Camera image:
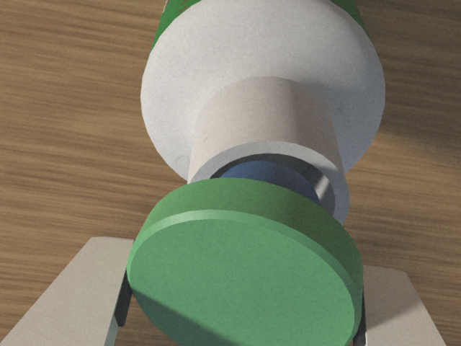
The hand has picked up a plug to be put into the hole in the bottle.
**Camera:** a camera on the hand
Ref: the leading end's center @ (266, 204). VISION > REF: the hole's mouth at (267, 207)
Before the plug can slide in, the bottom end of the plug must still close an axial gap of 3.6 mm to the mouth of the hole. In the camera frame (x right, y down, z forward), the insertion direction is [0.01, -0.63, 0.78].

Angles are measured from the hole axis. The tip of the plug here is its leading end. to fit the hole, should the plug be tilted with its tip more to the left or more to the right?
left
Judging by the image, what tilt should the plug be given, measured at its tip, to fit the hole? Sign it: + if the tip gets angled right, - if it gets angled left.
-12°
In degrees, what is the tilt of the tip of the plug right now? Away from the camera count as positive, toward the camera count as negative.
+2°
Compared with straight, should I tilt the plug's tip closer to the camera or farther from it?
Closer to the camera.
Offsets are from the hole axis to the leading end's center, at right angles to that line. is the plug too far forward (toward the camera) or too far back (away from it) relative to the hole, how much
too far forward, 4 mm
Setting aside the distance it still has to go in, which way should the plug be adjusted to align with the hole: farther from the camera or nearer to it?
Farther
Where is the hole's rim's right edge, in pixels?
(335, 204)
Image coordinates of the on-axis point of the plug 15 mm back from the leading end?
(251, 256)
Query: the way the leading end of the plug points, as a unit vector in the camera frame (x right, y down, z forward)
[0.23, -0.61, 0.76]
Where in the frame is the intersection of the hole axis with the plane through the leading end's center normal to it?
(267, 219)
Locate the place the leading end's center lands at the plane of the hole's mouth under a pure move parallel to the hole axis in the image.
(266, 193)
